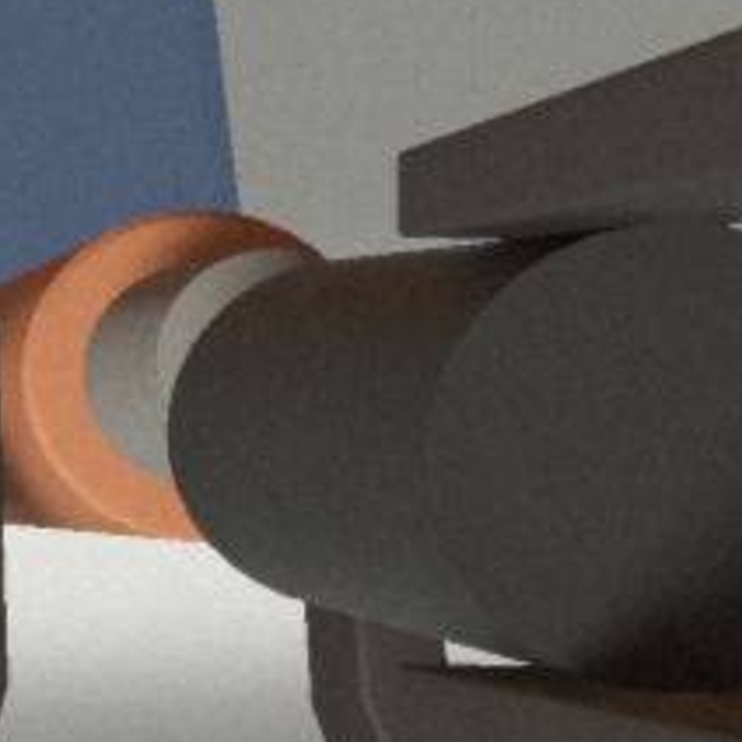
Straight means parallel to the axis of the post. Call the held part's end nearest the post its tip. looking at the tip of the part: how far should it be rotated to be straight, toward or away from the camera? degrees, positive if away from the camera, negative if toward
+4°
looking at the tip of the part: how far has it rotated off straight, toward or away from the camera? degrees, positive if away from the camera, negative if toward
-4°
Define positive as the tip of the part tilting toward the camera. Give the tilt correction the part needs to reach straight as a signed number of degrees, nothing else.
-4
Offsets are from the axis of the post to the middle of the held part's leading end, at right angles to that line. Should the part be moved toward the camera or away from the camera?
away from the camera
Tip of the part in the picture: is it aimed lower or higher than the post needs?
higher
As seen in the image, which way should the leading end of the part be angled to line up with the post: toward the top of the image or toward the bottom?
bottom
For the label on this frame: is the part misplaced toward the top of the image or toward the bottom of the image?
Bottom
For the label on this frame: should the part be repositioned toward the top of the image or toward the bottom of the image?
Top
